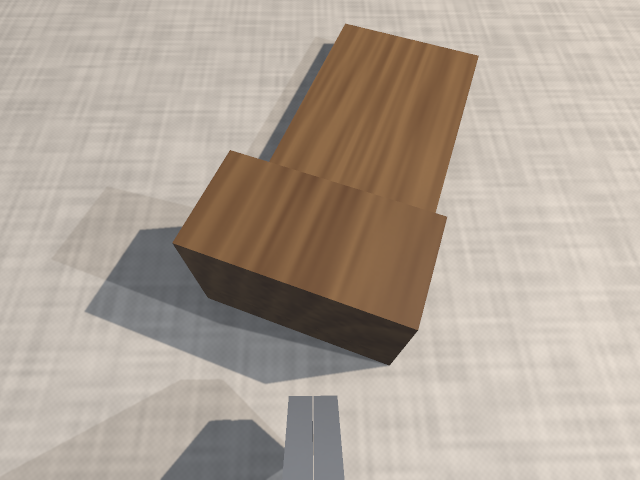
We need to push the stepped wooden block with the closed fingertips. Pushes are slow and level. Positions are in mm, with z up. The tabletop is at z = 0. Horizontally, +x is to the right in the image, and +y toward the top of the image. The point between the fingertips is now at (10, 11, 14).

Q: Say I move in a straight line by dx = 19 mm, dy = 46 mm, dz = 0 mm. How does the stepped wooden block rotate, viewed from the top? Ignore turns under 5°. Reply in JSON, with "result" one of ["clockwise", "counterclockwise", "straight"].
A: {"result": "counterclockwise"}
